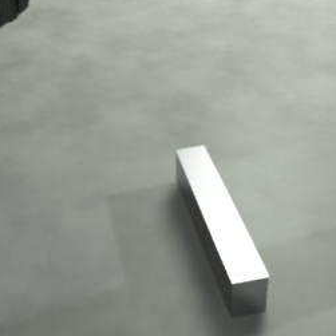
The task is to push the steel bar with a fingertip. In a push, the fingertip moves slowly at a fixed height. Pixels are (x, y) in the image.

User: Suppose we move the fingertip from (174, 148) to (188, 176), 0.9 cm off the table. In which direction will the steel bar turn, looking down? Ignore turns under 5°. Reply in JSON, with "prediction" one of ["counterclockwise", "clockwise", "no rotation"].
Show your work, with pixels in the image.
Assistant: In the image, it goes mostly down.
The center of mass is at (215, 222).
The push's line passes through the center of mass.
Pushing down, through the center of mass, slides it with almost no turn.
Answer: {"prediction": "no rotation"}
